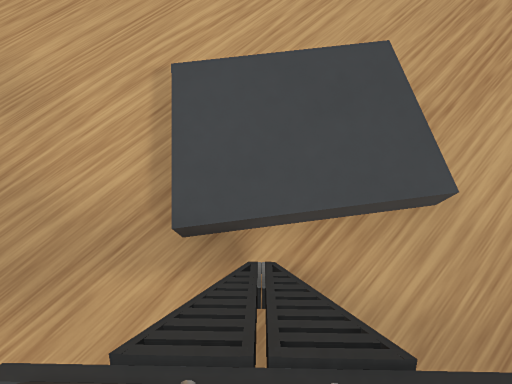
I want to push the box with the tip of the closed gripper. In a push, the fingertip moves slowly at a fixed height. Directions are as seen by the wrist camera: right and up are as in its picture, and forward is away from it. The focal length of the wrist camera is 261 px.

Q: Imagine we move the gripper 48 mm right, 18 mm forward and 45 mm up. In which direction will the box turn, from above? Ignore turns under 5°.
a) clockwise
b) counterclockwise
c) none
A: b

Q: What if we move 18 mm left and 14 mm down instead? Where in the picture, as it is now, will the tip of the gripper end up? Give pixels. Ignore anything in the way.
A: [225, 298]

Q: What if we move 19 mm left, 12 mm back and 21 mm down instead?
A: [220, 325]
